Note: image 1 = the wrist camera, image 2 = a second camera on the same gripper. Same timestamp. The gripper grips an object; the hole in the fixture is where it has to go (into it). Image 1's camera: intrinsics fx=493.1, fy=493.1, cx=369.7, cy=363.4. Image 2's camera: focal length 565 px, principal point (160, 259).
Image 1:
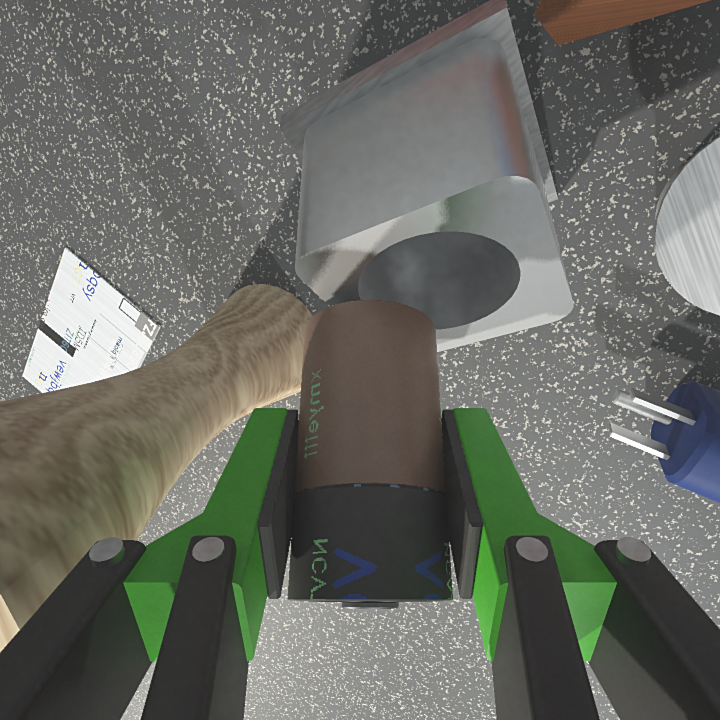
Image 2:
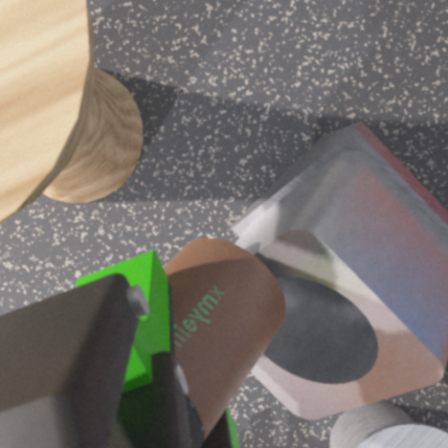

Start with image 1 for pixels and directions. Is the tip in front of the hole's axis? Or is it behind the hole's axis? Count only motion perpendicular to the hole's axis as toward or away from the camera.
Behind
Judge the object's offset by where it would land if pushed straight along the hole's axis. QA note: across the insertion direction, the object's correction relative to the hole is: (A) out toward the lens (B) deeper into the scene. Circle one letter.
A
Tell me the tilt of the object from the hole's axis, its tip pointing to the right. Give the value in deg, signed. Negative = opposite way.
1
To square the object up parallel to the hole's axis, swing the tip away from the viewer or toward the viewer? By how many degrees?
3 degrees away
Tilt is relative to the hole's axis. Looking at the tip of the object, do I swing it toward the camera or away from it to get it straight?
Away
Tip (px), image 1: (370, 333)
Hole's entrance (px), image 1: (437, 287)
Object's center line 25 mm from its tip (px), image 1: (370, 428)
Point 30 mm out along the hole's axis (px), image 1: (449, 412)
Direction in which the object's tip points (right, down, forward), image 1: [0.00, -0.91, 0.42]
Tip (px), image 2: (228, 289)
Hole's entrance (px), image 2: (306, 333)
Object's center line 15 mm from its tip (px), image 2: (199, 325)
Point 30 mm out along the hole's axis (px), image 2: (260, 420)
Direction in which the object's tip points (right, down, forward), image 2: [0.55, -0.56, 0.62]
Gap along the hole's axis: 1.5 mm
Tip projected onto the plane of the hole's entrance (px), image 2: (230, 286)
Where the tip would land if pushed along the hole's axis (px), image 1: (370, 328)
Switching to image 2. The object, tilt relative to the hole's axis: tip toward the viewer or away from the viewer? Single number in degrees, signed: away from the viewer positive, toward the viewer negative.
-1
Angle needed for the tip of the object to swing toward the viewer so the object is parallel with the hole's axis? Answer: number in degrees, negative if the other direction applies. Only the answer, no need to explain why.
-1
